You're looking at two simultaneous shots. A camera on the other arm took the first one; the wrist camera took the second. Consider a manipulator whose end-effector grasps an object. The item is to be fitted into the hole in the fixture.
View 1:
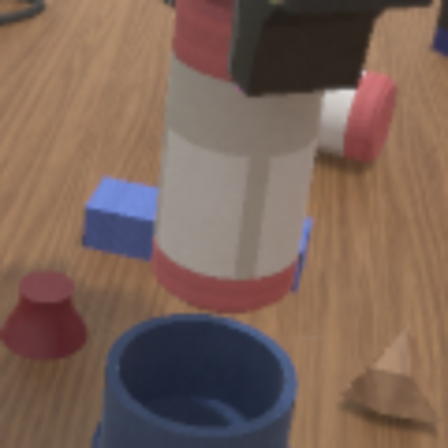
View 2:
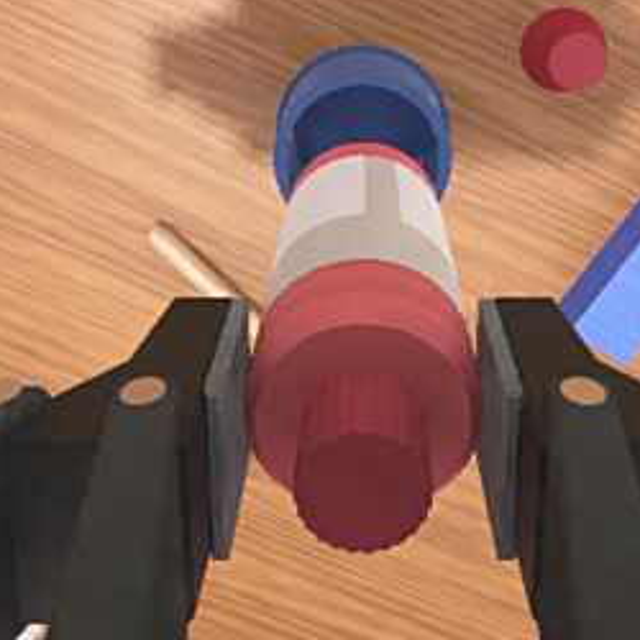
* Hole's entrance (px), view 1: (201, 370)
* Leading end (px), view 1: (222, 276)
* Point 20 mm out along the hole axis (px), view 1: (210, 298)
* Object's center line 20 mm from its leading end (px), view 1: (232, 198)
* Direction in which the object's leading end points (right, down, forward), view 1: [-0.09, 0.89, 0.44]
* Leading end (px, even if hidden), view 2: (363, 210)
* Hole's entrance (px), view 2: (362, 160)
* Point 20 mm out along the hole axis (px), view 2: (362, 190)
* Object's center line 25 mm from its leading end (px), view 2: (363, 265)
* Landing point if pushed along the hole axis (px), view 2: (363, 168)
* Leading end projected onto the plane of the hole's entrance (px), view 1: (210, 368)
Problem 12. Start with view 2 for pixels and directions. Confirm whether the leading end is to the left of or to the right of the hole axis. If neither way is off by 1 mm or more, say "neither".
neither
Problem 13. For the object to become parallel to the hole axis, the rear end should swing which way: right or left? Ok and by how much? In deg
0°
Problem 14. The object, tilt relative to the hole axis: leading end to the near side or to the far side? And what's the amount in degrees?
0°
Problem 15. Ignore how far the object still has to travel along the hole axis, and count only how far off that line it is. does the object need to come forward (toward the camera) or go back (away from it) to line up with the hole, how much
forward, 2.2 mm
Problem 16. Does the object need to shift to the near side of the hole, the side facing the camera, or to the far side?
near
